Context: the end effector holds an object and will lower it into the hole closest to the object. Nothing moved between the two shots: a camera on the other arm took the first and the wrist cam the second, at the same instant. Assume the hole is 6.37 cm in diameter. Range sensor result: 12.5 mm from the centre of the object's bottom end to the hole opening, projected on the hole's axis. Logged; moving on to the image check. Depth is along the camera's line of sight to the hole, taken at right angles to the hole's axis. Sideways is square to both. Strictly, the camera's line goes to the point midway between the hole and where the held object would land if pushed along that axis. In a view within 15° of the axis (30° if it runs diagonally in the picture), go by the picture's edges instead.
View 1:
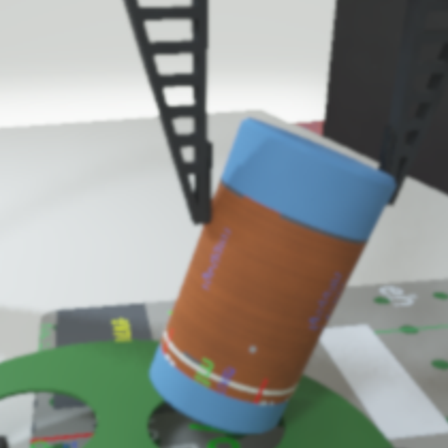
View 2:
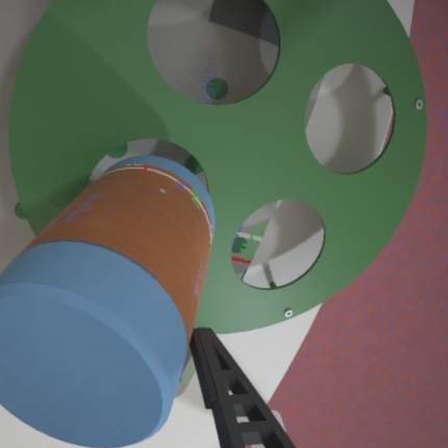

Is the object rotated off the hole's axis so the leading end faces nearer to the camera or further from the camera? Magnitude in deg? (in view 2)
9 deg further
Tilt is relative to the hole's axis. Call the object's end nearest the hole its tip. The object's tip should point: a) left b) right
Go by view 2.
a
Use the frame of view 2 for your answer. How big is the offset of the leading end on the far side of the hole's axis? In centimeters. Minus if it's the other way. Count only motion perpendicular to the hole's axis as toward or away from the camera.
+0.3
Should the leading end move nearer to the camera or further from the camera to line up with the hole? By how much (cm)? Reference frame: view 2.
0.3 cm nearer
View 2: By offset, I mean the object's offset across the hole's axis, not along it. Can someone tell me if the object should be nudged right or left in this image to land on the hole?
It should be nudged right.
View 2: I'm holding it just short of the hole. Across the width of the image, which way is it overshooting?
To the left.
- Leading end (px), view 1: (214, 396)
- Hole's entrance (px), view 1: (216, 423)
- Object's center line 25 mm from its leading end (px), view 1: (234, 348)
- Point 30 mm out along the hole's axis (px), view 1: (216, 367)
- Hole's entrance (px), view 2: (148, 198)
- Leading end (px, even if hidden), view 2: (151, 216)
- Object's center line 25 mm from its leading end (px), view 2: (138, 238)
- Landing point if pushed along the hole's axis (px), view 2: (147, 205)
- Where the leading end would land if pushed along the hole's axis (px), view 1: (213, 418)
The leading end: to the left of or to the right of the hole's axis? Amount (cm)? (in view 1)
0.1 cm left
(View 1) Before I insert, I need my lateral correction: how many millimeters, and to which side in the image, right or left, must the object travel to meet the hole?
1 mm, right
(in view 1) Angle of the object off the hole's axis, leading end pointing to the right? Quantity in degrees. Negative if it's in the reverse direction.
-20
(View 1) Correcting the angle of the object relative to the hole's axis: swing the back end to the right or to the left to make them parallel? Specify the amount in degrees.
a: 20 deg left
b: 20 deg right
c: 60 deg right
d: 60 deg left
a
